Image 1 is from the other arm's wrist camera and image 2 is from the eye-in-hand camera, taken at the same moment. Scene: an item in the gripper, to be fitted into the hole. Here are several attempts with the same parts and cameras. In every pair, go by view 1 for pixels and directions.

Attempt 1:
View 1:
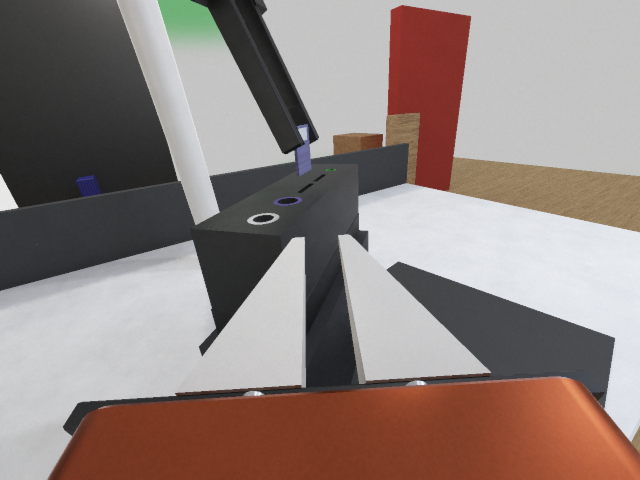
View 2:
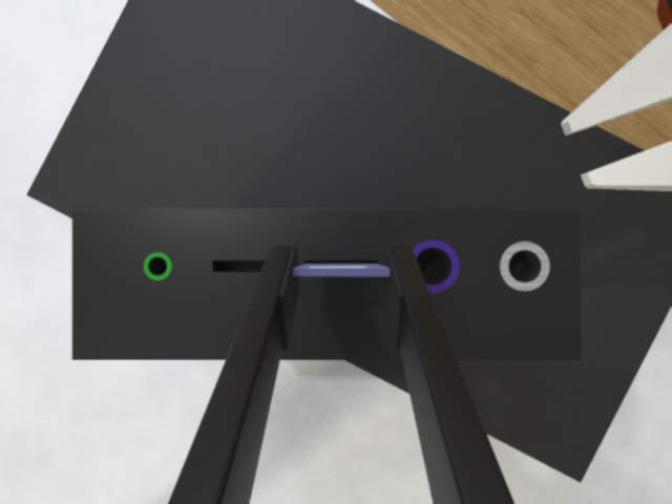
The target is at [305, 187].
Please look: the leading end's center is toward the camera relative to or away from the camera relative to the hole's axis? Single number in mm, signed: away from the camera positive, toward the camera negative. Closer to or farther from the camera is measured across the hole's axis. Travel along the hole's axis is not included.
0.0
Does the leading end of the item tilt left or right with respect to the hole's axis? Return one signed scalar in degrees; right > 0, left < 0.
0.0
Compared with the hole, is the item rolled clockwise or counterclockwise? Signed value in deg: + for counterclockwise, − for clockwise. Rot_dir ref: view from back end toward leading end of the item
0.0
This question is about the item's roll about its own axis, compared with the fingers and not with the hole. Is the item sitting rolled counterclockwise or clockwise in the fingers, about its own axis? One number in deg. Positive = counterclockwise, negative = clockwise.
0.0
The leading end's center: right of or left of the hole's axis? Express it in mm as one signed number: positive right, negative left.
0.0
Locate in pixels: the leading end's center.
[304, 172]

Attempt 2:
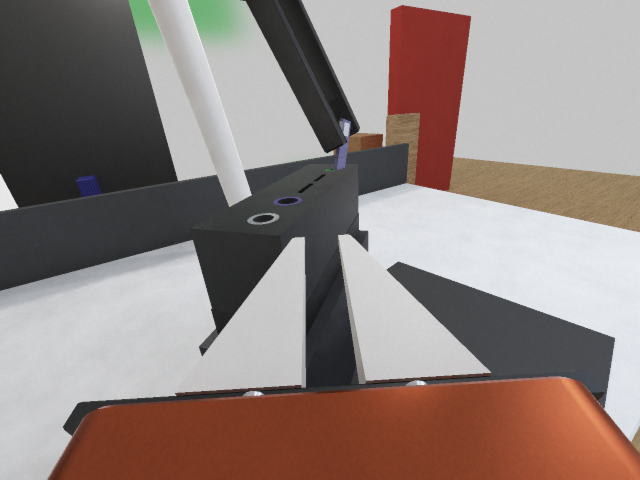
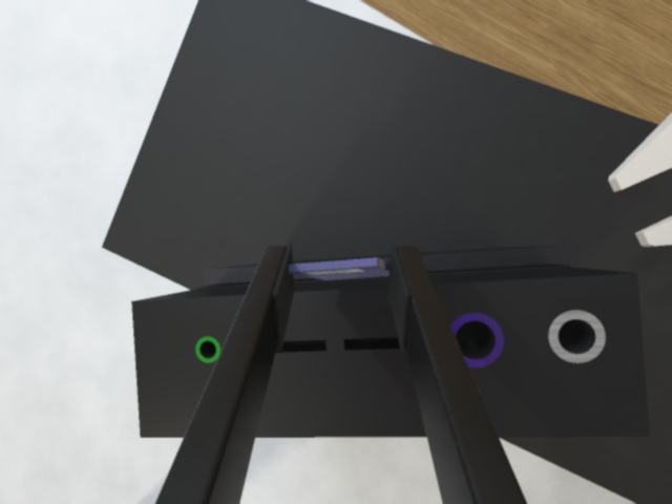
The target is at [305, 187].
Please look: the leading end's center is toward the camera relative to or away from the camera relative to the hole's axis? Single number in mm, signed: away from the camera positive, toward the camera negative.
-4.5
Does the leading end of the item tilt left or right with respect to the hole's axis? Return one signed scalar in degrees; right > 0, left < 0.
-9.9
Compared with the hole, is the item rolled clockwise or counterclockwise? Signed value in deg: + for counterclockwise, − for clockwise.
0.4
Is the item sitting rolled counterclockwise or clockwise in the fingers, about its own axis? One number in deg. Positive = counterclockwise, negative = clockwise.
2.7
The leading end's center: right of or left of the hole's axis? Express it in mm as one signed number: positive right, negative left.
25.4
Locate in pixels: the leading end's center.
[339, 168]

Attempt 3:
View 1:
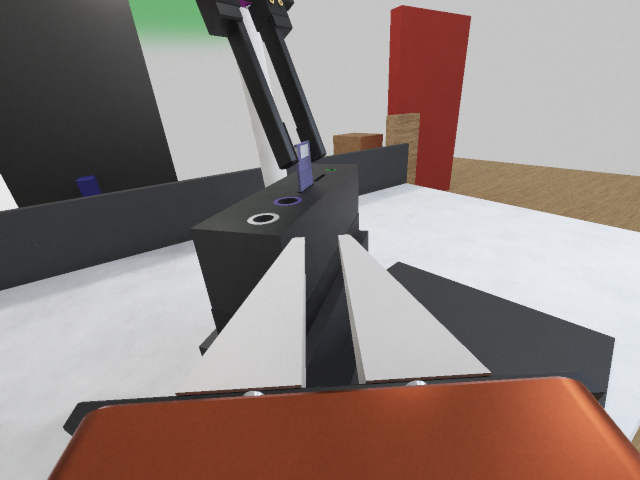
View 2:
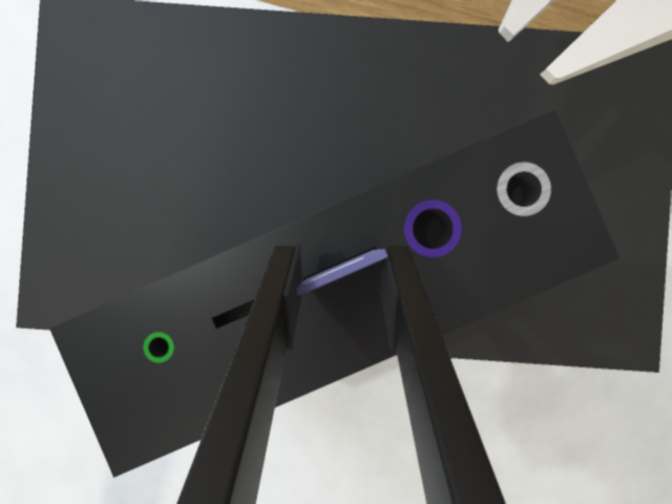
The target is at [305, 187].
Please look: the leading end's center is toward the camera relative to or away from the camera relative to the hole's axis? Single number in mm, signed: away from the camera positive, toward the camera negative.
-0.1
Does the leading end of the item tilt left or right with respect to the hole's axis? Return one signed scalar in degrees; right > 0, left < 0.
0.1
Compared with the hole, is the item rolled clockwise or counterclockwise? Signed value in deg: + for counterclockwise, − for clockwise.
0.0
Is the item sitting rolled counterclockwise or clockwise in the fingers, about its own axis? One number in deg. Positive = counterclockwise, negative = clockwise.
23.4
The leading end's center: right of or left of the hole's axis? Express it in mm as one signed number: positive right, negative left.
0.3
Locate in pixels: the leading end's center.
[306, 187]

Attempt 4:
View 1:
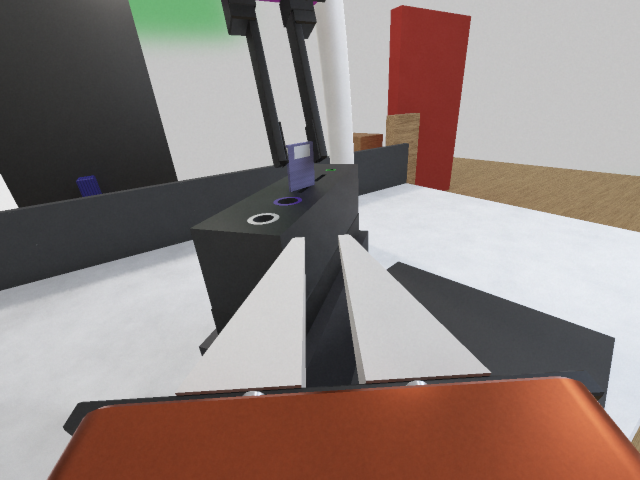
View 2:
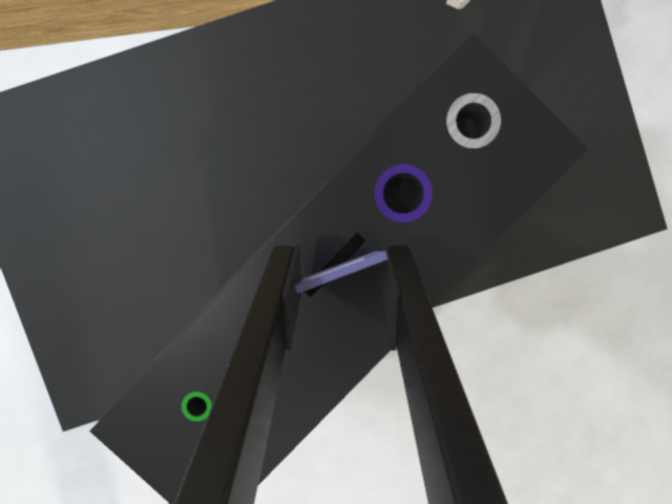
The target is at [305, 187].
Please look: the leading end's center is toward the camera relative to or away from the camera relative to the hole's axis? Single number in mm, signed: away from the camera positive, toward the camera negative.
-0.2
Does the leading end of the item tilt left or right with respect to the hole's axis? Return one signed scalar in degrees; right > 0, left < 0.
-2.0
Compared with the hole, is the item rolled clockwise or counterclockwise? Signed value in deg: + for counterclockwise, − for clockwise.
-25.4
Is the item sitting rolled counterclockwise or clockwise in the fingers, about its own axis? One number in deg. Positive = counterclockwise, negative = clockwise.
20.5
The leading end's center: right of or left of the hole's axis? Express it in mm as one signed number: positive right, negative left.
-2.5
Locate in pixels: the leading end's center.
[302, 188]

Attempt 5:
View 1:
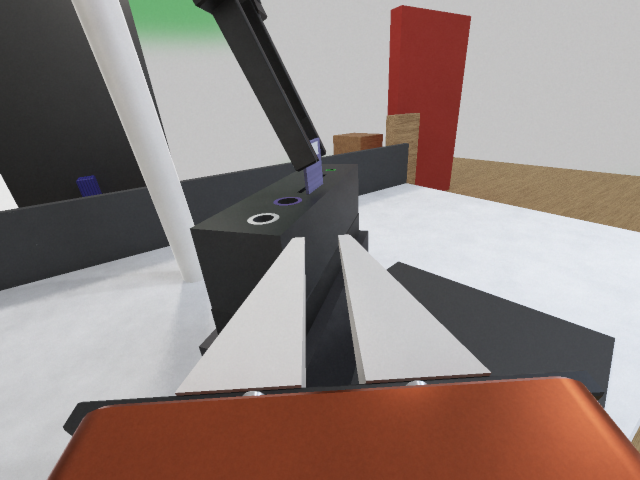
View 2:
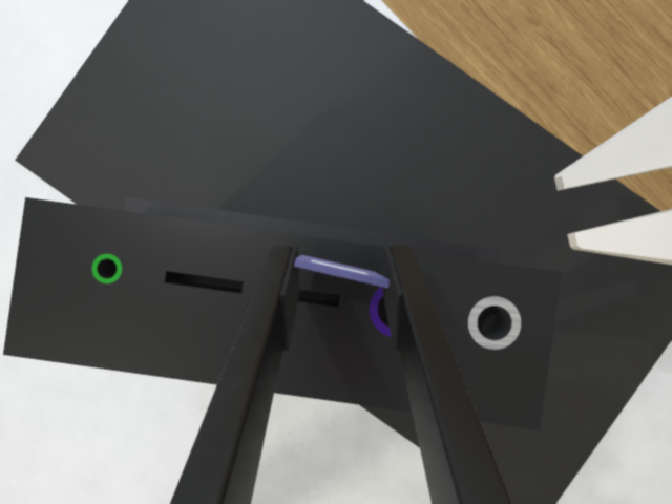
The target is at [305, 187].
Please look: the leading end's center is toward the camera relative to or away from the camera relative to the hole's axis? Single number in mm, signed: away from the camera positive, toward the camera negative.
-14.2
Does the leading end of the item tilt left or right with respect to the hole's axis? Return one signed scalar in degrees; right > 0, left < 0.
1.6
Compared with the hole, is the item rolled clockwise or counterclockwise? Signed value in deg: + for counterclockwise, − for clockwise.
-5.2
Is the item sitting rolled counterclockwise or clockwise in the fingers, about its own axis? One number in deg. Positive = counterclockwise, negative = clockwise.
-13.2
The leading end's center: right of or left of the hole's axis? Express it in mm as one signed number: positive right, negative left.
6.7
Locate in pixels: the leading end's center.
[315, 188]

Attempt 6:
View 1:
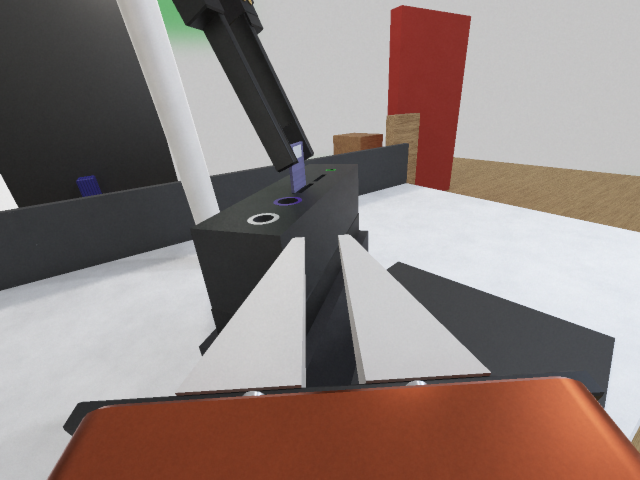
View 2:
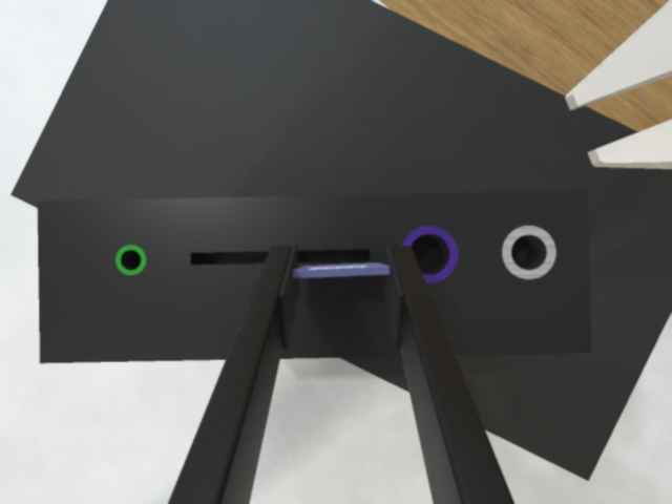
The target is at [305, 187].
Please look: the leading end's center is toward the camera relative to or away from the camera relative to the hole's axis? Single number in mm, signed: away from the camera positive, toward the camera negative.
-1.8
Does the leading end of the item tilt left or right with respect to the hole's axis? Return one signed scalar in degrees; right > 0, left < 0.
0.0
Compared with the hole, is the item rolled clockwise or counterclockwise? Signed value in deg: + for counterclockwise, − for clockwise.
1.4
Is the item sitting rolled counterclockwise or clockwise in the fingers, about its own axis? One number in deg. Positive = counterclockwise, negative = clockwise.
2.5
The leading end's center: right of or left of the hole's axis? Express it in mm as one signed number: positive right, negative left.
-4.9
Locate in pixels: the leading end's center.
[299, 188]
